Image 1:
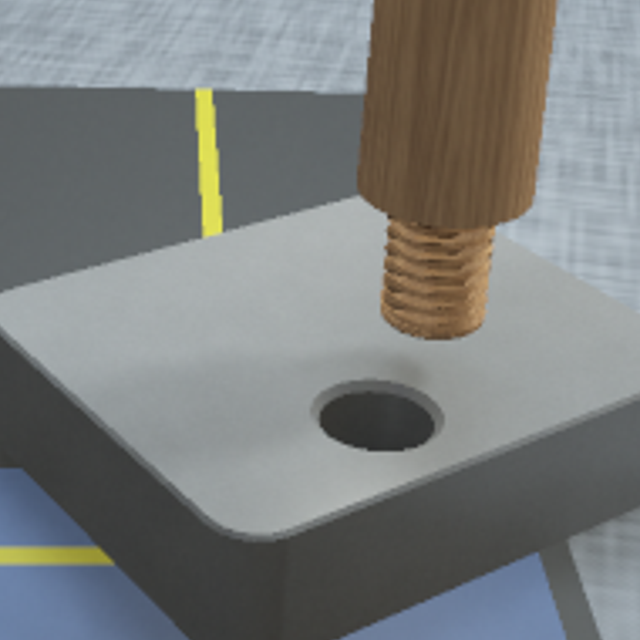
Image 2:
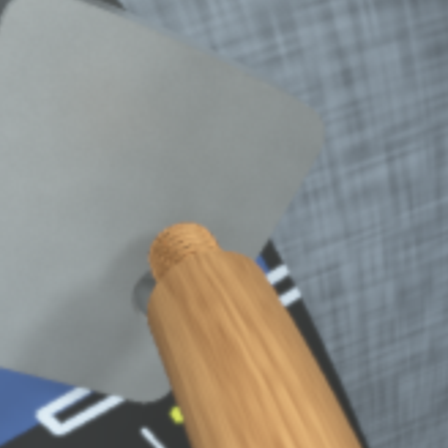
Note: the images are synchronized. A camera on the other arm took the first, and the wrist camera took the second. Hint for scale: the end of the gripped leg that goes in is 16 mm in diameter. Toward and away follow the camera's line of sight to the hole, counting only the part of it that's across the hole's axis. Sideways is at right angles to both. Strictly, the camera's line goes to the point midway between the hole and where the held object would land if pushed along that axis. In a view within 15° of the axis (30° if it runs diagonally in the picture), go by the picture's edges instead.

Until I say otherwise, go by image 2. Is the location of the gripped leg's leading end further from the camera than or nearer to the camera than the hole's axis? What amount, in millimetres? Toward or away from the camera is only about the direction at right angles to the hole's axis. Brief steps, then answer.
Image 2: tip at [182, 252], hole at [169, 295]
Image 1: tip at [431, 315], hole at [377, 414]
Let g be the gap along the axis, d the offset away from image 2's camera, and s the offset to the right in image 2
s ≈ 6.9 mm
In image 2 it looks -7.6 mm out along the axis: 0.61 g + 0.79 d - 0.03 s = -7.6
In image 1 it looks 15.3 mm out along the axis: 0.85 g - 0.53 d + 0.01 s = 15.3
Solving: g = 8.2 mm, d = -15.7 mm
=> Nearer, 15.7 mm
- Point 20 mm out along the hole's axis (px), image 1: [388, 290]
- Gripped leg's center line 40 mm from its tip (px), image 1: [458, 59]
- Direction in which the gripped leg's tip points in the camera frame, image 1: [-0.05, 0.87, 0.50]
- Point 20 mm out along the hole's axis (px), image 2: [191, 347]
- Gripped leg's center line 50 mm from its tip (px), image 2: [258, 413]
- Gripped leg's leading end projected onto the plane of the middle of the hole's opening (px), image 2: [172, 234]
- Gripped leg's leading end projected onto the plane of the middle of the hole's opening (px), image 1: [426, 363]
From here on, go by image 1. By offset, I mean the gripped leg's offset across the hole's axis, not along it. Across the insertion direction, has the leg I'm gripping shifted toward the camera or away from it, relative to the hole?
It has shifted away from the camera.
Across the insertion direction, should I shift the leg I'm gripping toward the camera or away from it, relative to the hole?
I should shift it toward the camera.
